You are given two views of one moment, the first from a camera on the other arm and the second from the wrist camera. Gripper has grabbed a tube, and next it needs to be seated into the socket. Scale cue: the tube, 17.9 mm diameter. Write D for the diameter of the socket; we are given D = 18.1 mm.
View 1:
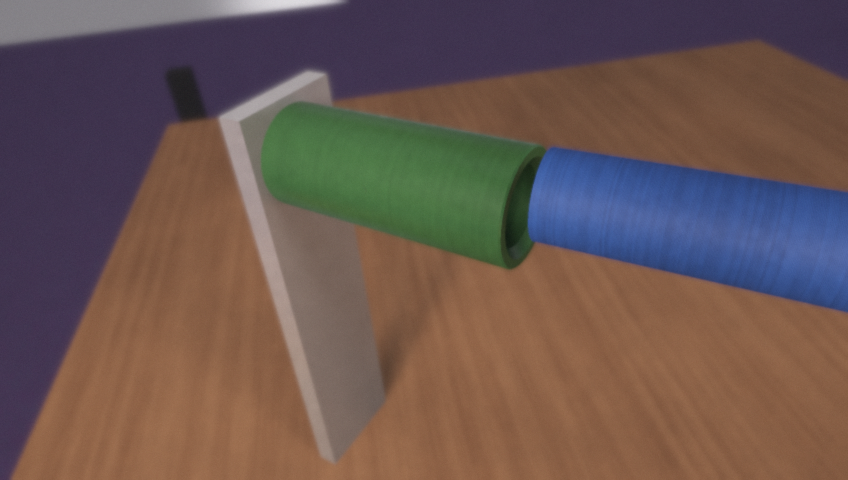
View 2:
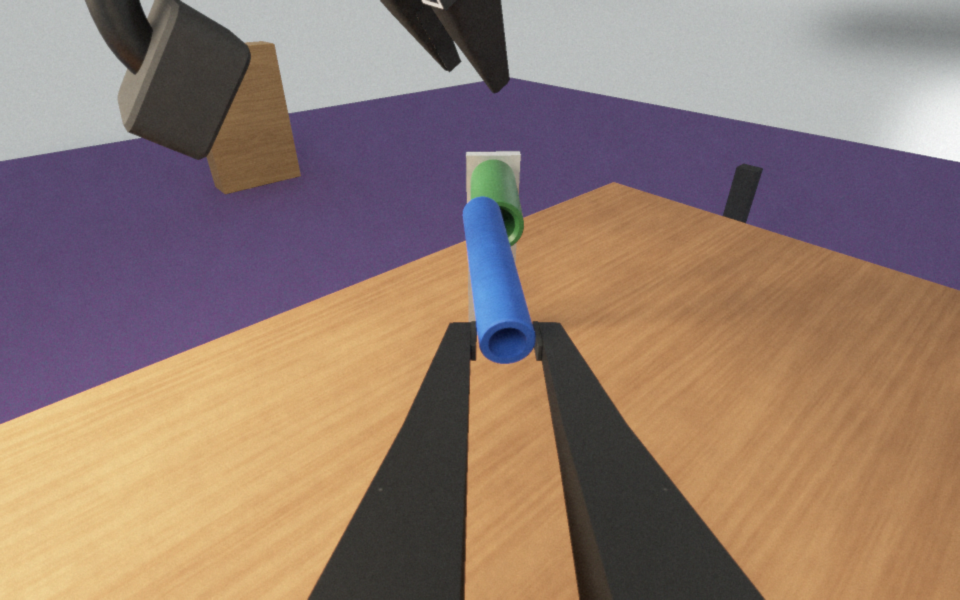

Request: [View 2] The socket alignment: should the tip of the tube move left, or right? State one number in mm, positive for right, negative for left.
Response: 7.0

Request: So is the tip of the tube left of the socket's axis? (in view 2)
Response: Yes

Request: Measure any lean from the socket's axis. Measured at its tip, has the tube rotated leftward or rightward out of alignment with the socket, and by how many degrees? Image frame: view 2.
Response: Leftward, 4.0°

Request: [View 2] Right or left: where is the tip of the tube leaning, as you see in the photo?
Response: left

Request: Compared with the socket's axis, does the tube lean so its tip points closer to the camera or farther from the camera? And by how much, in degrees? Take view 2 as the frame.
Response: Closer, 0.7°

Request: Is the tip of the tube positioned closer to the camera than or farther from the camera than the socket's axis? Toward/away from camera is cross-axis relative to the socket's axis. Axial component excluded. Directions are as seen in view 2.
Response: Closer

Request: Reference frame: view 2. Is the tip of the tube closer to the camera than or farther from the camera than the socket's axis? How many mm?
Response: Closer, 9.8 mm
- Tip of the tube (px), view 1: (544, 194)
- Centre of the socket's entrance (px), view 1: (527, 208)
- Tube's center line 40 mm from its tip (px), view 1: (791, 241)
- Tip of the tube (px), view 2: (481, 214)
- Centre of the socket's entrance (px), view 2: (497, 226)
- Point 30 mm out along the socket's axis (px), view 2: (499, 255)
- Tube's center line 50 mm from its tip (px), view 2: (492, 267)
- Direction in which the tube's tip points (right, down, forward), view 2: [-0.08, -0.55, 0.83]
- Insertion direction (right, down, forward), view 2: [-0.01, -0.55, 0.84]
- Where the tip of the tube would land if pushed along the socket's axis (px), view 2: (481, 209)
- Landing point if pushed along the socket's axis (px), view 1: (512, 187)
